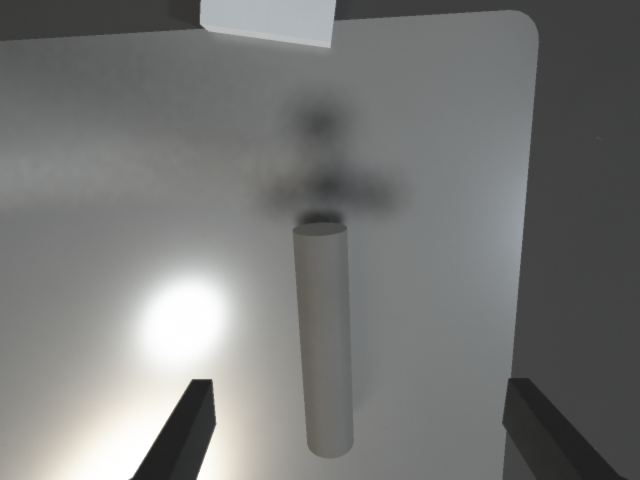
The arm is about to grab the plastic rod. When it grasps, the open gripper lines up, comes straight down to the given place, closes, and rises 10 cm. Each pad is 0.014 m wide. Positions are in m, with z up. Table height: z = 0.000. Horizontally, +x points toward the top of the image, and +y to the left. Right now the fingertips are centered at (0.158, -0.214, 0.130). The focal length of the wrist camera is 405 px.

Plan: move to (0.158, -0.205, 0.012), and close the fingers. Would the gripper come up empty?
No.

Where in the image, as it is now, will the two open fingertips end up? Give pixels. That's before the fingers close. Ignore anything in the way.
(253, 259) and (393, 259)

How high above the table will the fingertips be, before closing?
0.012 m

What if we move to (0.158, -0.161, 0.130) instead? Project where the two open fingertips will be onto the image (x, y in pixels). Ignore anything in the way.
(12, 402) and (302, 401)

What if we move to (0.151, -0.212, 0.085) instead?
(241, 338) and (444, 338)

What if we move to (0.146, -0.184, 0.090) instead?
(161, 357) and (370, 357)

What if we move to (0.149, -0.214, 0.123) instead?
(223, 411) and (489, 410)
